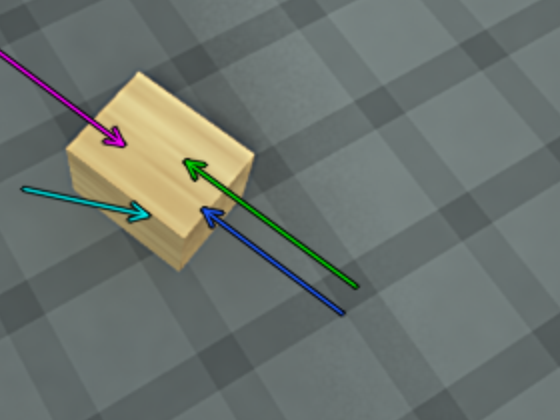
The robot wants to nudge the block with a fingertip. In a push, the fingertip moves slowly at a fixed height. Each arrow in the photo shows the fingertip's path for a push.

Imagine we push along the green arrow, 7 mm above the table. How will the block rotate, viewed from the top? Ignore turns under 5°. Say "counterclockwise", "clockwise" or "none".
counterclockwise
